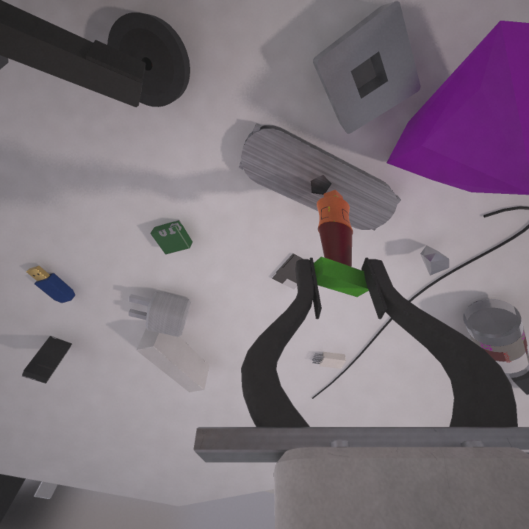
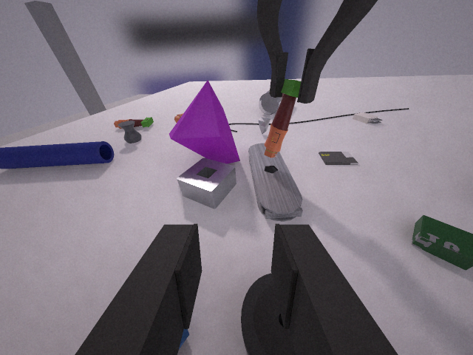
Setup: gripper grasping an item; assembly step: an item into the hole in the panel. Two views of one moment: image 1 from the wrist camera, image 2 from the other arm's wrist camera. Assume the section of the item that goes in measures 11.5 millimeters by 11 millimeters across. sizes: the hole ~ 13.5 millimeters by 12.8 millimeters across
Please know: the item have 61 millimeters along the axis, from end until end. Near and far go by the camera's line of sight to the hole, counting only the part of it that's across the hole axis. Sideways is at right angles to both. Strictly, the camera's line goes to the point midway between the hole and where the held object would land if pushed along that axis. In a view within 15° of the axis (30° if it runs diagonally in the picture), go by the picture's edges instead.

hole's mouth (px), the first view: [320, 185]
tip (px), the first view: [332, 197]
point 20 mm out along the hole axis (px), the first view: [324, 200]
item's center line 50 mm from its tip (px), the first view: [338, 266]
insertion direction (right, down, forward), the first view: [0.04, -0.65, 0.76]
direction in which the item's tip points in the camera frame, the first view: [0.07, -0.83, 0.55]
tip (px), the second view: [269, 155]
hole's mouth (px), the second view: [270, 169]
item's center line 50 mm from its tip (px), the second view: [289, 97]
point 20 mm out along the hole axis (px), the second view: [272, 150]
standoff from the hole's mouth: 11.6 mm
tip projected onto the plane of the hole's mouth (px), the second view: [268, 165]
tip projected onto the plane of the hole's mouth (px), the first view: [329, 188]

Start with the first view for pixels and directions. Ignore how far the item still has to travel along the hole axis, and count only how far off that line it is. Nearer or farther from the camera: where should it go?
nearer

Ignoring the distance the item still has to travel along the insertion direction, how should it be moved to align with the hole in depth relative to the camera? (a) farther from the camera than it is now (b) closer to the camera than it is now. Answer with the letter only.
b

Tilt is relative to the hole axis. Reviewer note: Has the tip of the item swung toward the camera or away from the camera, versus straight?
The tip has swung 14° toward the camera.

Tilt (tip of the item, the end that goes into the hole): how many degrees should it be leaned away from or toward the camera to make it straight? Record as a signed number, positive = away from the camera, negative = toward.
14°

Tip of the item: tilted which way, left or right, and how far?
8° to the right
